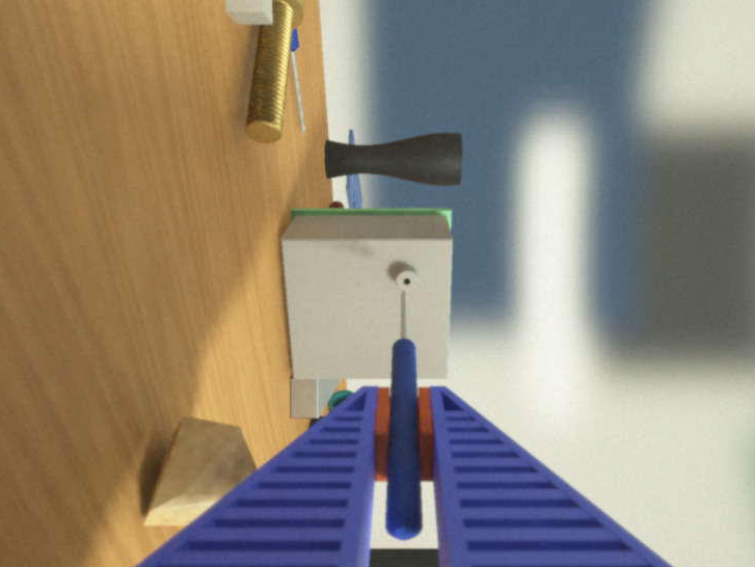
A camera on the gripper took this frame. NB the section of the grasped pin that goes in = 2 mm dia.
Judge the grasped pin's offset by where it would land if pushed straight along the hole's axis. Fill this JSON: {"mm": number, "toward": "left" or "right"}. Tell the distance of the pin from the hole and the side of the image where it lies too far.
{"mm": 1.0, "toward": "left"}

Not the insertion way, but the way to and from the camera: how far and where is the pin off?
2.6 mm too close to the camera
